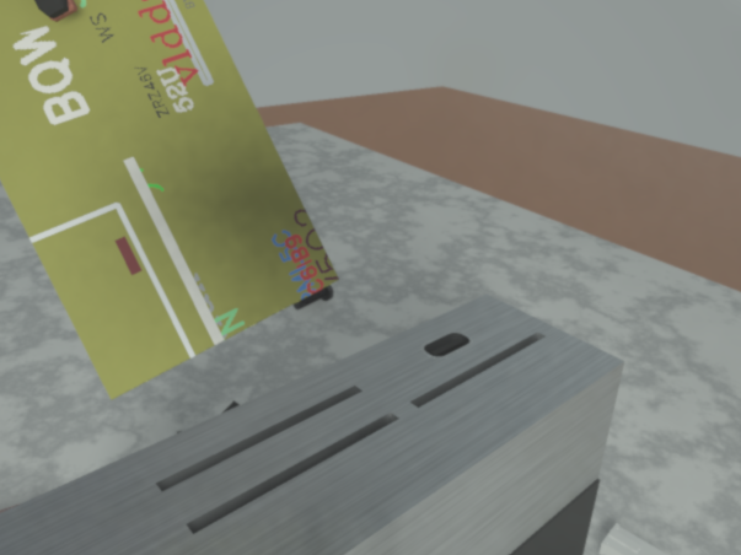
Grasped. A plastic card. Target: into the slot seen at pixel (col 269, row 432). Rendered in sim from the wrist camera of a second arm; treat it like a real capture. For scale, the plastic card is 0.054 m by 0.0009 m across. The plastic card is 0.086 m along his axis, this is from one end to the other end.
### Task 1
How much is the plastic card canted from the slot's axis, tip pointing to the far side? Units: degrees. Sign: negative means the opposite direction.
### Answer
-25
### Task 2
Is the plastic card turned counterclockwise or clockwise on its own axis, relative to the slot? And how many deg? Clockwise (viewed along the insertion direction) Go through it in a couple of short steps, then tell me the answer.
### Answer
Across its tip, its midline runs from [117, 396] to [333, 282]
Matched to the slot, that would run from [121, 397] to [324, 285]
So it's rolled about 12° clockwise
Final answer: clockwise, 12°
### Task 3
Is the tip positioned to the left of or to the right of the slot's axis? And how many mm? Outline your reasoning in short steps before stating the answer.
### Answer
Tip at [233, 335], slot at [269, 432]
Gap along the axis ≈ 30.4 mm
Pushed straight in, it lands at [239, 447]
Its miss has a component of 31.1 px left
Scale that way ≈ 4.29 px/mm
Offset = 31.1 / 4.29 = 7.2 mm
Final answer: left, 7.2 mm
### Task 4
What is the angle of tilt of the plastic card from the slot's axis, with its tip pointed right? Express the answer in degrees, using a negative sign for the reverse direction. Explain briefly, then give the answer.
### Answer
Tip at [233, 335]
50 mm back along its center line: [129, 124]
If it were straight, that would be at [222, 103]
The difference has a component of 104.2 px left
At about 5.22 px/mm, that's 104.2 / 5.22 = 20.0 mm
Its tail end leans asin(20.0 / 50) = 24° that way, so its tip points right
Final answer: 24
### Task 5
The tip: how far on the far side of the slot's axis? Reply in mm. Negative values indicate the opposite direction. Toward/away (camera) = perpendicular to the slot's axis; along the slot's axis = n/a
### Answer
-4.2
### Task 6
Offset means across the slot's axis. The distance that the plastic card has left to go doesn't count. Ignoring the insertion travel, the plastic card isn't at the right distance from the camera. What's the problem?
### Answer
It's too close to the camera.
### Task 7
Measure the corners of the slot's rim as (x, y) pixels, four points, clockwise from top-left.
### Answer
[155, 483], [354, 385], [362, 391], [161, 491]
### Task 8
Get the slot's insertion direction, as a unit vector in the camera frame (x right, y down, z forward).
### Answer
[-0.03, 0.92, 0.39]
